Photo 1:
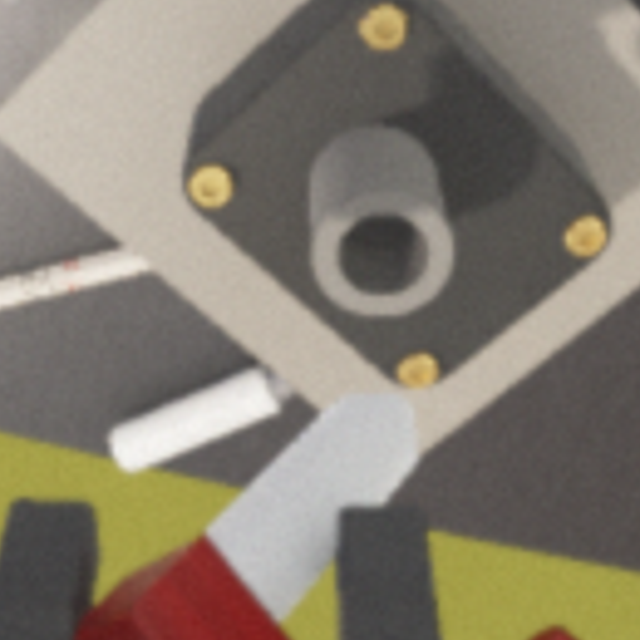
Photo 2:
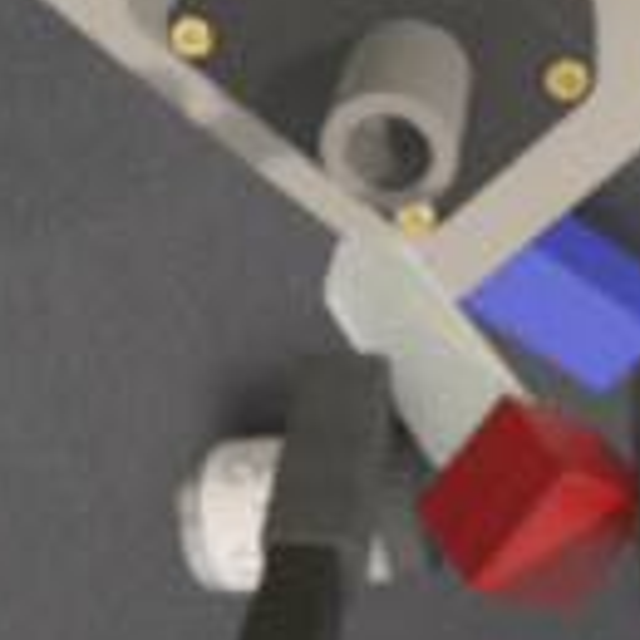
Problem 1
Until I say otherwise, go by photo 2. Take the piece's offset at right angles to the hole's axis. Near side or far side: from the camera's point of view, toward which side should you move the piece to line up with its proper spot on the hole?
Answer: Far side

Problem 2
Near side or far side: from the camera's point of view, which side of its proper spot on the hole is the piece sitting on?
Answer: Near side

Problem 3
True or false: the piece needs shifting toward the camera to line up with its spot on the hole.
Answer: False

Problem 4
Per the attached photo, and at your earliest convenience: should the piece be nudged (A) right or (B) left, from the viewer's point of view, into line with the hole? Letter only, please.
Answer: A

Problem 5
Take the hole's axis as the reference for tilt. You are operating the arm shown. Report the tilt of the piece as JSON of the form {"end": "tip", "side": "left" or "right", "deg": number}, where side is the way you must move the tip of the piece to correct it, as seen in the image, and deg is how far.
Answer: {"end": "tip", "side": "right", "deg": 29}

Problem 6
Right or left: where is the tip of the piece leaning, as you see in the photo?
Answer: left
